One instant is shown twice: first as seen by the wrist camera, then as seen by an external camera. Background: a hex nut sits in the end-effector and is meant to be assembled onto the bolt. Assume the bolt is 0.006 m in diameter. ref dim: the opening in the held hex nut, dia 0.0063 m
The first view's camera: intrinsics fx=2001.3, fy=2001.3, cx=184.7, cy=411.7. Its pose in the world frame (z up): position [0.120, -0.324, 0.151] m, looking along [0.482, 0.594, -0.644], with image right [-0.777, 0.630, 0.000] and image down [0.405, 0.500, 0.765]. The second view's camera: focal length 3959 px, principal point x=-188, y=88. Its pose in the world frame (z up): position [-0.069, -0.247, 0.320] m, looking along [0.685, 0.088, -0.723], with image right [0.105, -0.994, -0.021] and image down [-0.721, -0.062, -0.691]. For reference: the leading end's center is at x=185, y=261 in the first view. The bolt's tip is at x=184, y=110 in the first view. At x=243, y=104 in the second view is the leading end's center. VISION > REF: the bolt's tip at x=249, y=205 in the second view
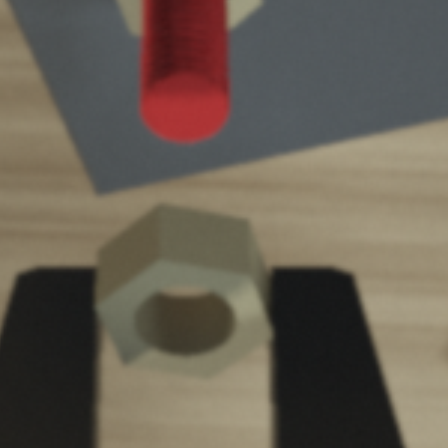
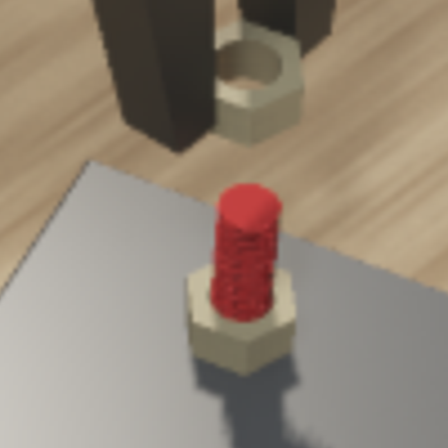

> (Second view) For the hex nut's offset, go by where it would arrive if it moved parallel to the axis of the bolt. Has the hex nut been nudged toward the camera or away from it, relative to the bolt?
Away from it
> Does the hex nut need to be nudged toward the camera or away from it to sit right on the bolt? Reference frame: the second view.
Toward it
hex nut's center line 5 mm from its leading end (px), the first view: x=185, y=320
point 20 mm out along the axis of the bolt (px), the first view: x=184, y=337
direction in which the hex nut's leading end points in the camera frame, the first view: [0.00, -0.77, 0.64]
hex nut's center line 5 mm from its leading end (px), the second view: x=246, y=65
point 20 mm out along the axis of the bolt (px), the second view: x=263, y=51
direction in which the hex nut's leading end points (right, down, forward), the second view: [0.02, 0.69, 0.72]
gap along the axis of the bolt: 12.1 mm
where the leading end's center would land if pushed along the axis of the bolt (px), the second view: x=235, y=196
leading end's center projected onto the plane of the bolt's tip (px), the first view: x=185, y=129
